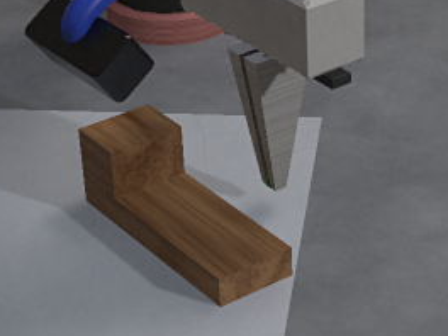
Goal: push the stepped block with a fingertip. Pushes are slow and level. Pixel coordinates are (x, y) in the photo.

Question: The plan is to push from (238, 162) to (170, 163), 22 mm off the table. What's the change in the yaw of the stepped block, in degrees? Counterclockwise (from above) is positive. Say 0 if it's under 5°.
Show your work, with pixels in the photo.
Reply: In the photo, it goes mostly left.
The center of mass is at (168, 200). Projected to the push's height, it's at (167, 189).
The push's line passes above the center of mass.
Pushing left, above the center of mass, turns it counterclockwise.
Answer: 13
